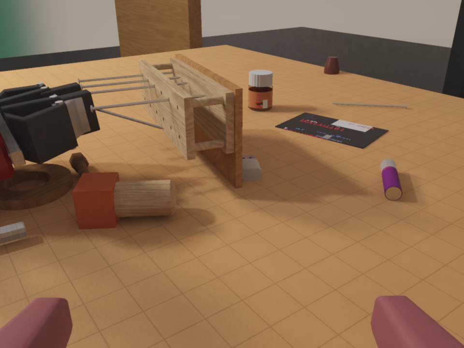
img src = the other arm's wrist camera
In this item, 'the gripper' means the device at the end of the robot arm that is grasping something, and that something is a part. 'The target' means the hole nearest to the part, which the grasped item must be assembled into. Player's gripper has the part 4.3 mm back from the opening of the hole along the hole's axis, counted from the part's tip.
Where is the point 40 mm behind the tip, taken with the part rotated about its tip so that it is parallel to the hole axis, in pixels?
[103, 137]
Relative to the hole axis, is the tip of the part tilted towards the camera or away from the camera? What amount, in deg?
Towards, 21 degrees
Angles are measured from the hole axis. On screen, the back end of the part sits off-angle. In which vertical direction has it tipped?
Up
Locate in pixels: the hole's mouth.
[170, 128]
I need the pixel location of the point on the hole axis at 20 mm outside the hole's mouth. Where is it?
[141, 132]
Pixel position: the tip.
[164, 128]
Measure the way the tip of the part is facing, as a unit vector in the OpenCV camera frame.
[0.96, 0.27, 0.06]
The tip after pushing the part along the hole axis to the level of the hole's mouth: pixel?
[170, 127]
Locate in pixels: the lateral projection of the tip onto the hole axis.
[164, 128]
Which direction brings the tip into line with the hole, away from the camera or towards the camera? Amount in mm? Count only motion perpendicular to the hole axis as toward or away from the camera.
Unclear from this view: probably between 9.0 mm towards and 3.0 mm away. I'd look again from closer, or from another side.
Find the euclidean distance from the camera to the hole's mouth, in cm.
29.9 cm
